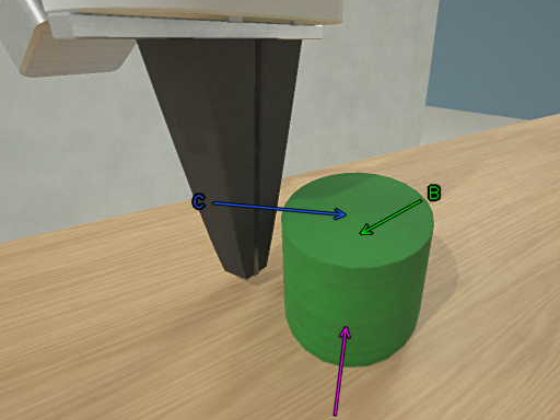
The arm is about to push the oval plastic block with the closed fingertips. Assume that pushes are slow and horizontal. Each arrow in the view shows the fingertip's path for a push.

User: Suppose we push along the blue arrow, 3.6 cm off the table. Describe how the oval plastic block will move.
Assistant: It slides, and turns clockwise by about 20° (seen from above).
